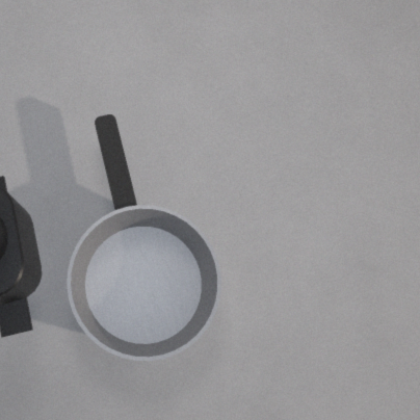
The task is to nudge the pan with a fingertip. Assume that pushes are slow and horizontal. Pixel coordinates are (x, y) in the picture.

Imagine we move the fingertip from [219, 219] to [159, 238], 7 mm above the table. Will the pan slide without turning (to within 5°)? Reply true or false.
false
